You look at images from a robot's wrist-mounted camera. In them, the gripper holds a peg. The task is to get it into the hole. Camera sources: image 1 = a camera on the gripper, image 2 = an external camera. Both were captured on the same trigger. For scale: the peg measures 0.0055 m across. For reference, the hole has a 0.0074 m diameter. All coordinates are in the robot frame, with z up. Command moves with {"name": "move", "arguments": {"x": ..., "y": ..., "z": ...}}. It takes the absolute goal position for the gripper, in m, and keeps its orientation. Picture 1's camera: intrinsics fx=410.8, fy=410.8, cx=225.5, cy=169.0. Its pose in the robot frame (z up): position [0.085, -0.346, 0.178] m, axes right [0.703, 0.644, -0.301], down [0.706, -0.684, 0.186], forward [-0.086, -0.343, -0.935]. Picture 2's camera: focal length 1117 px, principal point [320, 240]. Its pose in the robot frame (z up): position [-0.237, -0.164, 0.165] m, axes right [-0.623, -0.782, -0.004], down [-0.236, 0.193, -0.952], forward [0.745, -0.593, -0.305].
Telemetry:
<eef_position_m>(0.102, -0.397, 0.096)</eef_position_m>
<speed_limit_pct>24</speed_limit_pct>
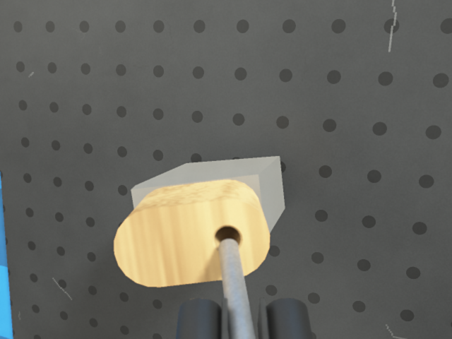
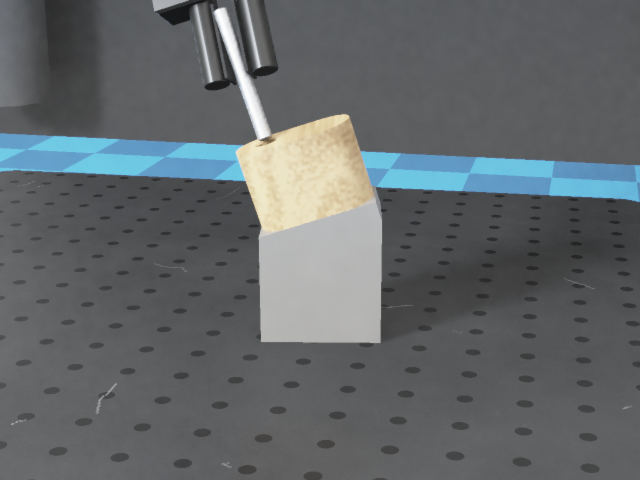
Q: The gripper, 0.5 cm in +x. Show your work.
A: Now at (0.102, -0.397, 0.096)
Move by (0.005, 0.000, 0.000)
x: 0.102 + 0.005 = 0.107
y: -0.397 + 0.000 = -0.397
z: 0.096 + 0.000 = 0.096
Answer: {"name": "move", "arguments": {"x": 0.107, "y": -0.397, "z": 0.096}}
